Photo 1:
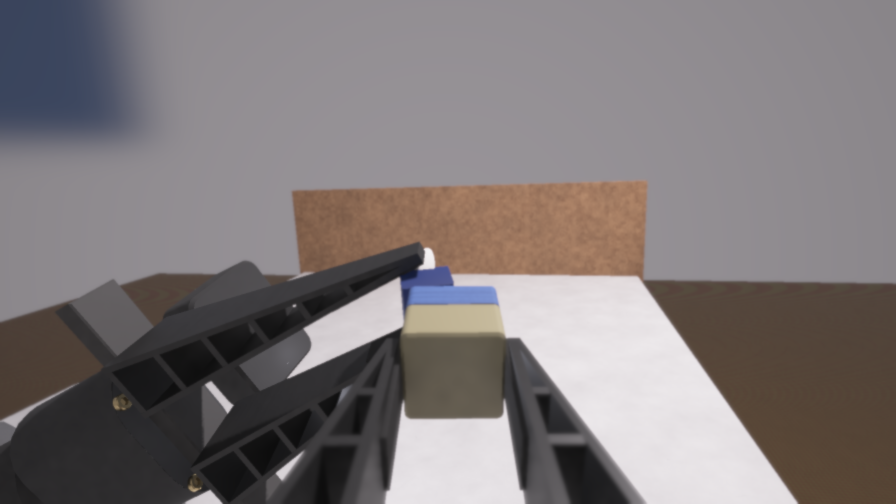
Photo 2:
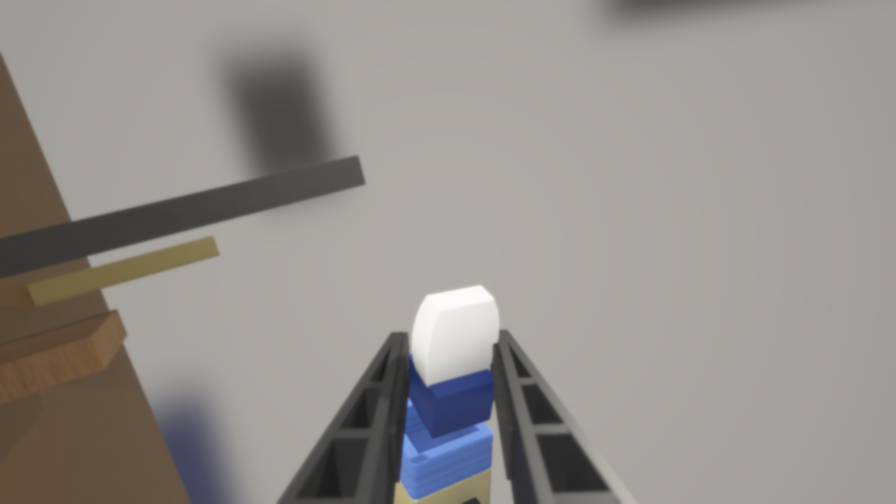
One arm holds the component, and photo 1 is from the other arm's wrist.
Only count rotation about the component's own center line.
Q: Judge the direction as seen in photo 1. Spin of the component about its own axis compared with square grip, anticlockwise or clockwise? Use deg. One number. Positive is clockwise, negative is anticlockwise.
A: 26.4
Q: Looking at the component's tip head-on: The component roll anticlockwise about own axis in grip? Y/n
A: No
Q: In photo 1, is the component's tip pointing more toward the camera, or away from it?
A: Toward
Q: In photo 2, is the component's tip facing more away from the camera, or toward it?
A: Away
